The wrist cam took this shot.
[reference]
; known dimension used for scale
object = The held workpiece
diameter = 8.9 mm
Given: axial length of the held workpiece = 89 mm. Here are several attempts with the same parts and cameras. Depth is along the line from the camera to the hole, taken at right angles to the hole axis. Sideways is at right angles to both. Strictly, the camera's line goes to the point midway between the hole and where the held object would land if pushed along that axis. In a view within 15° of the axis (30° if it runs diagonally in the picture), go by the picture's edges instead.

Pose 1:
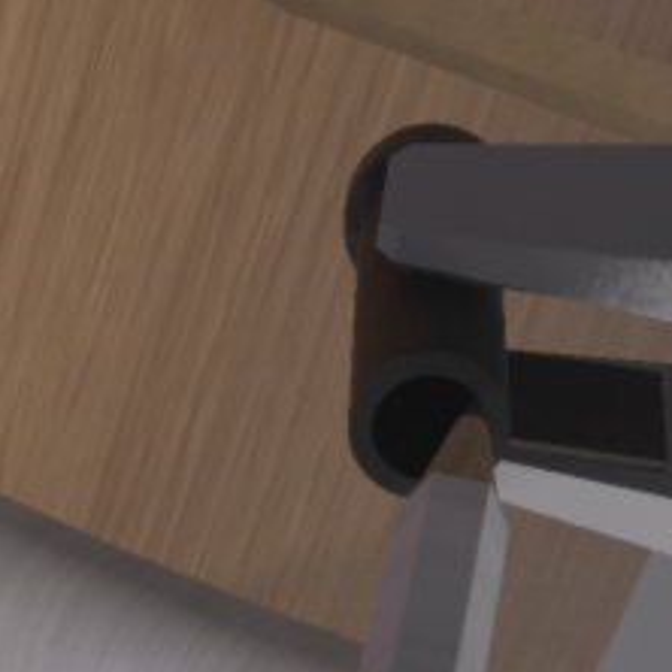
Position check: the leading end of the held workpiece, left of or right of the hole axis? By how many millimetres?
Right, 4.1 mm
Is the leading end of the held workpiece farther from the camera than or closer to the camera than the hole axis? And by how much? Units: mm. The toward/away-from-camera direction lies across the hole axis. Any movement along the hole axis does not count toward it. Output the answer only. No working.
Closer, 2.4 mm

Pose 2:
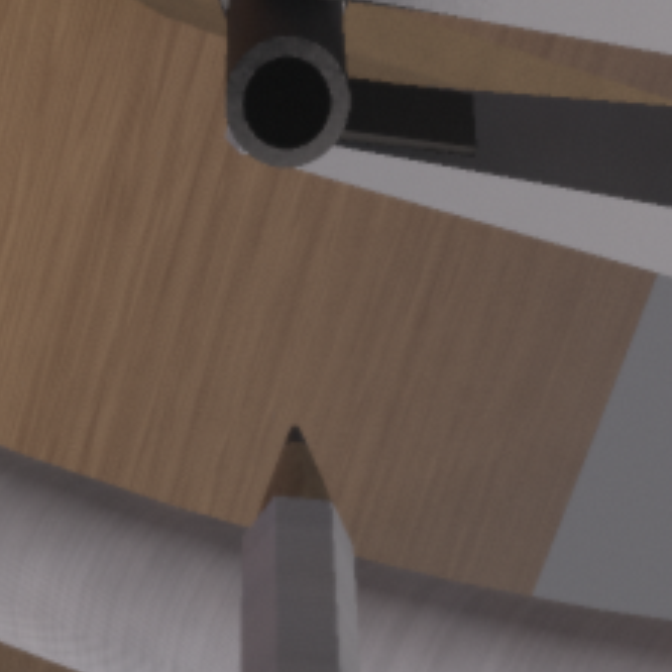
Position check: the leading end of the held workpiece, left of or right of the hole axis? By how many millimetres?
0.0 mm
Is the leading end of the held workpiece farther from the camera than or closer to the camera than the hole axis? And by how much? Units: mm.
0.0 mm

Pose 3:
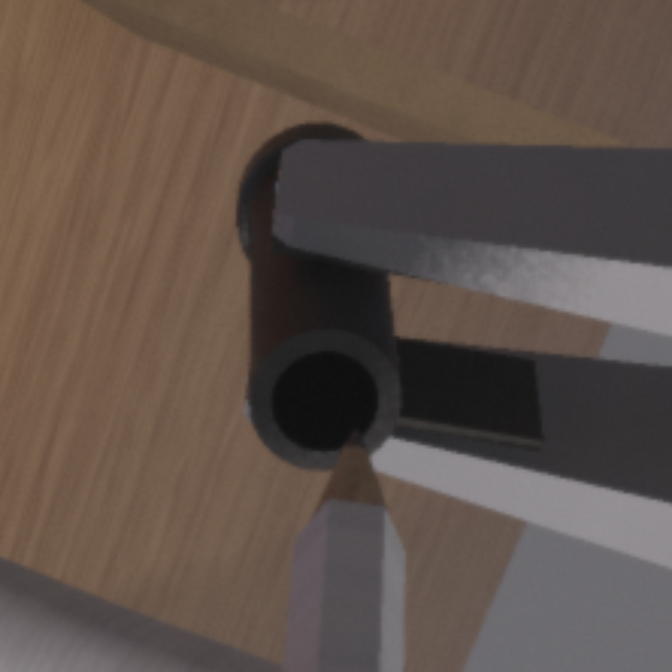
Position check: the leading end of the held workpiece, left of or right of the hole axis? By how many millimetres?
Right, 2.6 mm
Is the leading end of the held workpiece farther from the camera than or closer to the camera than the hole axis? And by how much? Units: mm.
Closer, 2.9 mm

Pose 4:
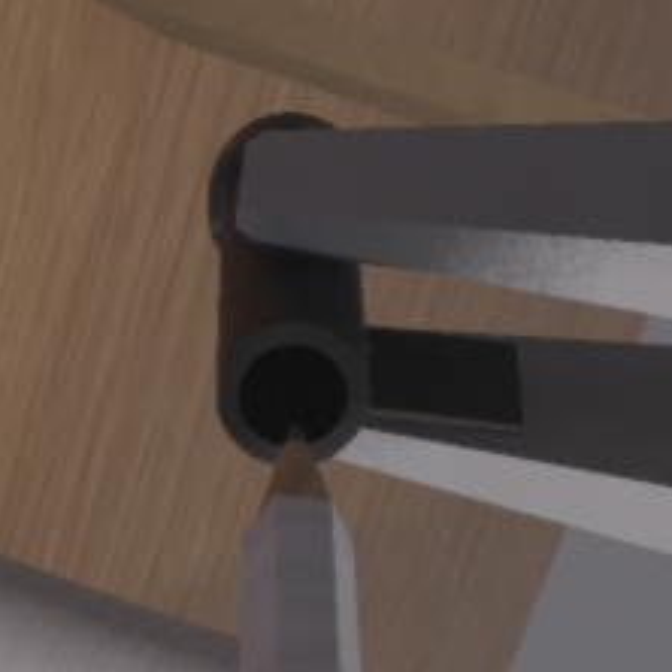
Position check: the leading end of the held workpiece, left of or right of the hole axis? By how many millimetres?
Right, 0.1 mm
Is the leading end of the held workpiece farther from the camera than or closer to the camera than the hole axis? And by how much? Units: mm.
Closer, 1.7 mm

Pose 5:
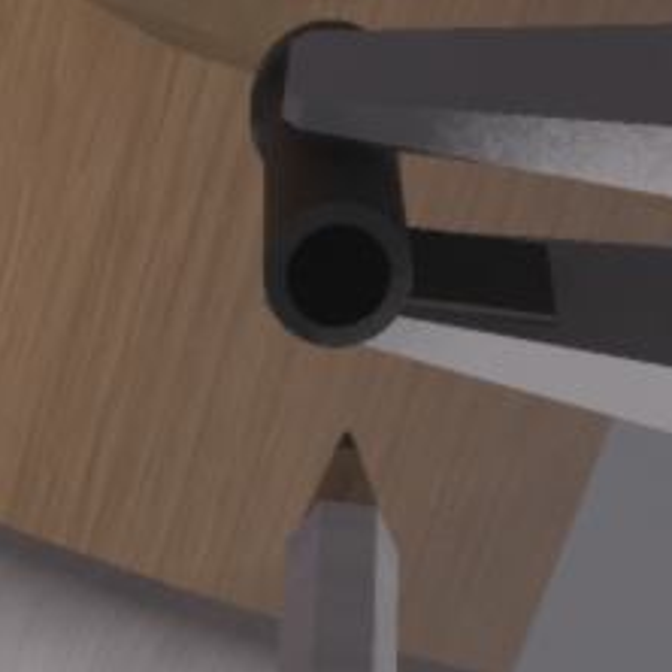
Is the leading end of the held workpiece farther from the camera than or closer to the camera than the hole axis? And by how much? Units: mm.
Farther, 2.8 mm

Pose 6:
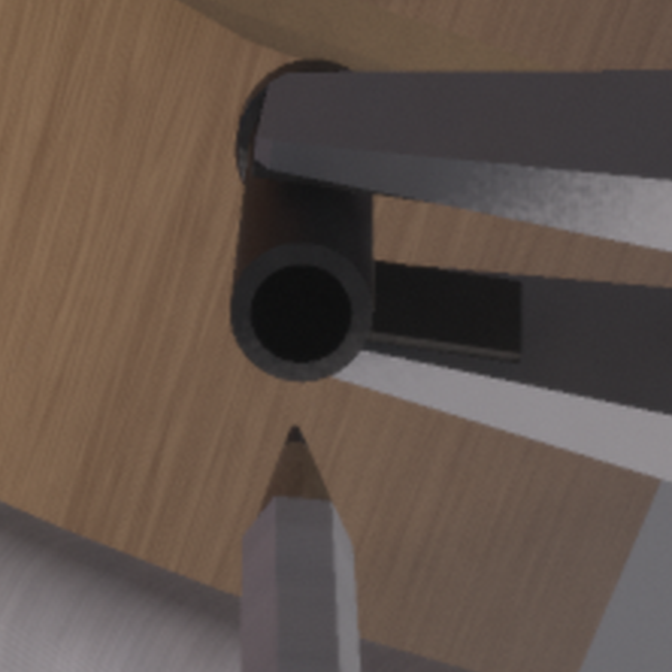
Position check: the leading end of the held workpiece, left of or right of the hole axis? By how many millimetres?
Right, 0.1 mm
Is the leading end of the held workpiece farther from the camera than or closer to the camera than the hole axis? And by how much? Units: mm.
Closer, 2.8 mm

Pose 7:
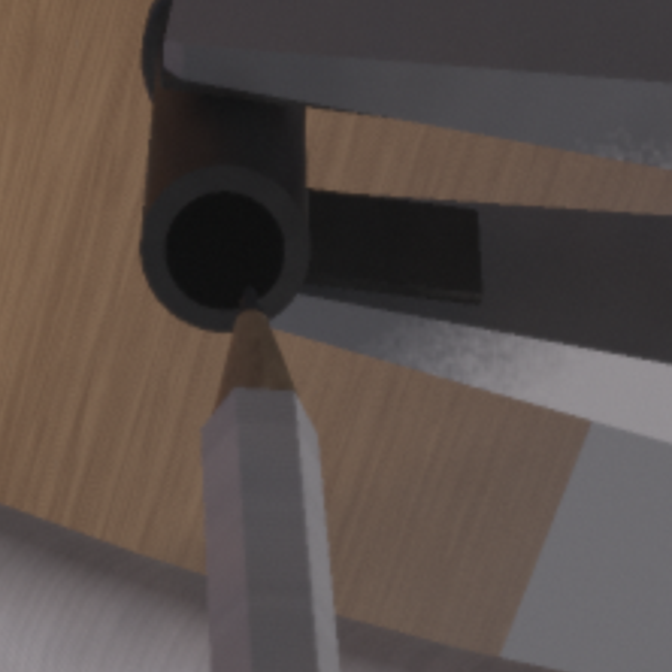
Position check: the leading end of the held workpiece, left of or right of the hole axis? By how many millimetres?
Right, 2.1 mm
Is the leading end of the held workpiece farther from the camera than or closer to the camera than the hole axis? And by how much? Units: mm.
Farther, 1.0 mm

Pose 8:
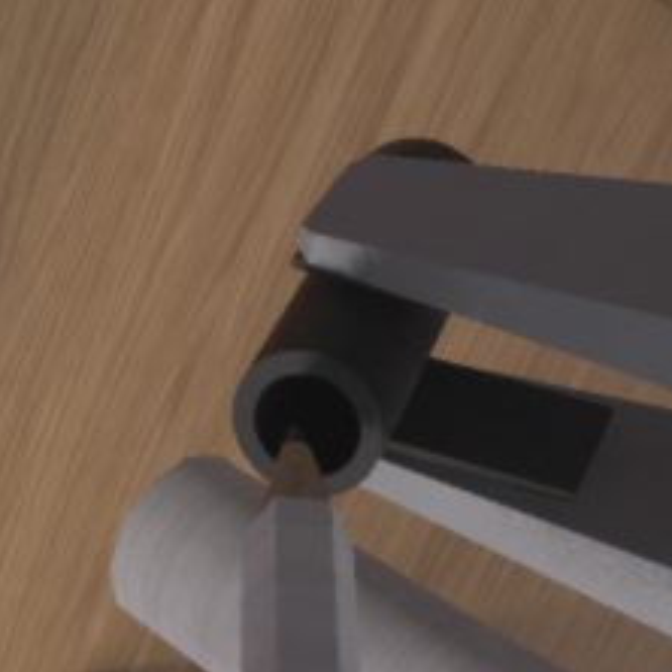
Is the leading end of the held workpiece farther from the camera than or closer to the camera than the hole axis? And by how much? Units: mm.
Closer, 1.6 mm
